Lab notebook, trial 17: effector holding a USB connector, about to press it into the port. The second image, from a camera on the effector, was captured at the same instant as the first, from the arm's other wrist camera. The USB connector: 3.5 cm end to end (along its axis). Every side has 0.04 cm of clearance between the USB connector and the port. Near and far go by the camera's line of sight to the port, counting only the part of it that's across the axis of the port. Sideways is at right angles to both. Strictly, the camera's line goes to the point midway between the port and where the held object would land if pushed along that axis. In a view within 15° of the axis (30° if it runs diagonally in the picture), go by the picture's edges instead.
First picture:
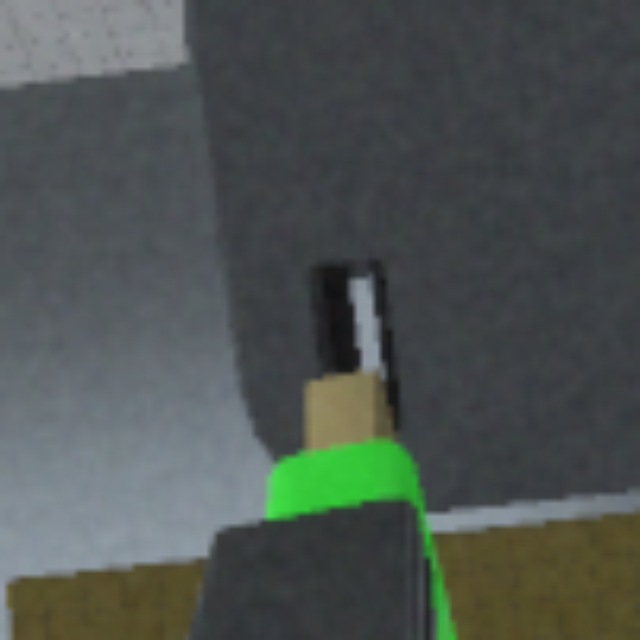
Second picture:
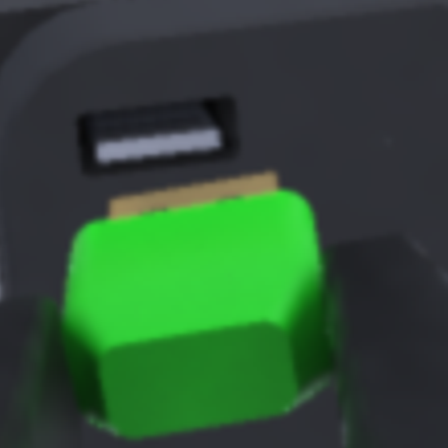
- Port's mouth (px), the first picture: (355, 350)
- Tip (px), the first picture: (363, 455)
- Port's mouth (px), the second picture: (158, 136)
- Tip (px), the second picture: (197, 215)
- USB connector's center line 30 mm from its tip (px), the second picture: (198, 353)
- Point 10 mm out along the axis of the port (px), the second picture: (176, 168)
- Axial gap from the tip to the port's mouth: 19.7 mm
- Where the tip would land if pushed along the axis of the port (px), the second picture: (161, 149)
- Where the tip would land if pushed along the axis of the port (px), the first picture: (370, 347)

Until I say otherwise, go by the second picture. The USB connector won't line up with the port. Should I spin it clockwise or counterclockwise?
Spin it 5° clockwise.

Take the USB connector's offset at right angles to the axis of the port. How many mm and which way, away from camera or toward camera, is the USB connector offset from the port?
1.0 mm away from the camera.

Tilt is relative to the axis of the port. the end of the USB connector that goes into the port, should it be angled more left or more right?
left
